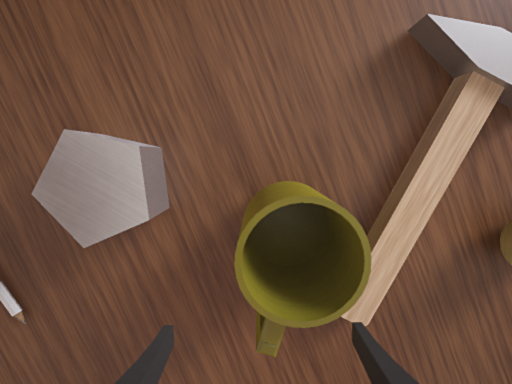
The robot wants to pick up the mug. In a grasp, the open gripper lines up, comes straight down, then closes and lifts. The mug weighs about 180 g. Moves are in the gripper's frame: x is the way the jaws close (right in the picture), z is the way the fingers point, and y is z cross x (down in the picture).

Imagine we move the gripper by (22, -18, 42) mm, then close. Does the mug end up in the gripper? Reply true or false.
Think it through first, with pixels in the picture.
Open fingertips: (229, 263) and (368, 260)
Their height above the table: 61 mm
Way in: clear.
The fingers overlap it by 24 mm from their tips.
Width at the pads: 68 mm
Once gripped, the pads press on it head-on.
Weight: about 180 g
Center of mass: (289, 247), 2 mm horizontally from the middle of where it's gripped
The pads can hold that.
Answer: true
